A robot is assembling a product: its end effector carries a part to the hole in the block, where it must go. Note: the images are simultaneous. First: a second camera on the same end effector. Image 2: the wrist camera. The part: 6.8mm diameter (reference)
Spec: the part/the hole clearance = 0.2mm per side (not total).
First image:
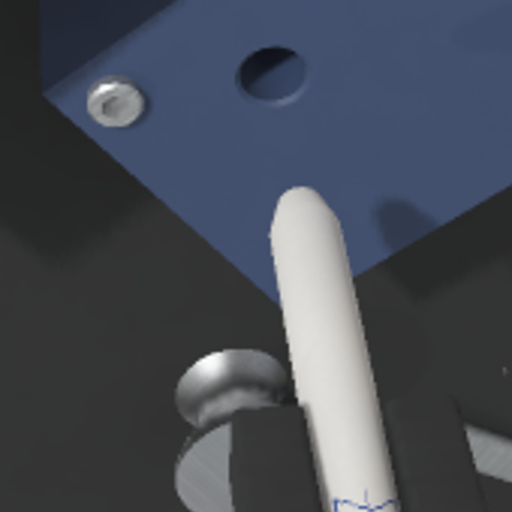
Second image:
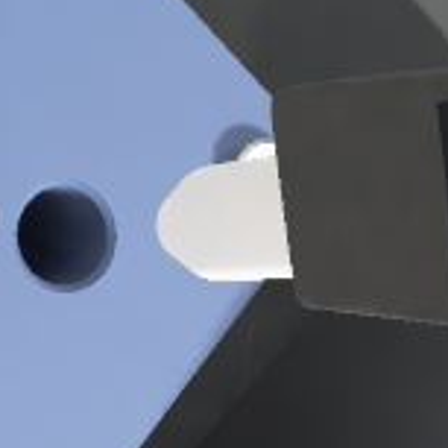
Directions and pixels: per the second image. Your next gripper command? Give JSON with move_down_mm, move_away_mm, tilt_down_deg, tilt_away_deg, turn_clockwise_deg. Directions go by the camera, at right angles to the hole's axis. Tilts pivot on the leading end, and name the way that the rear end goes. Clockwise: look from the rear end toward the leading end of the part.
{"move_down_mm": -0.1, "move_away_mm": 0.1, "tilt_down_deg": 0, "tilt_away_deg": 0, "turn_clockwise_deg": 0}
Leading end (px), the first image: (299, 203)
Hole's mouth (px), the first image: (273, 77)
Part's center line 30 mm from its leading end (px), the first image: (345, 440)
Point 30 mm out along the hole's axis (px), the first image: (312, 273)
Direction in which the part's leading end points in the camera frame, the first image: [-0.07, -0.72, 0.69]
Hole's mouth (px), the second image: (65, 235)
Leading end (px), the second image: (188, 225)
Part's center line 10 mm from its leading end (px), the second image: (266, 217)
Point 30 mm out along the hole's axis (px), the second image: (263, 215)
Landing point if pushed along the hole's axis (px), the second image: (64, 237)
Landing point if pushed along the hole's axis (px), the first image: (274, 76)
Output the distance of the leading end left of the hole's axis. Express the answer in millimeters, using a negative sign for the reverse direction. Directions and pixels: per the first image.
-0.1
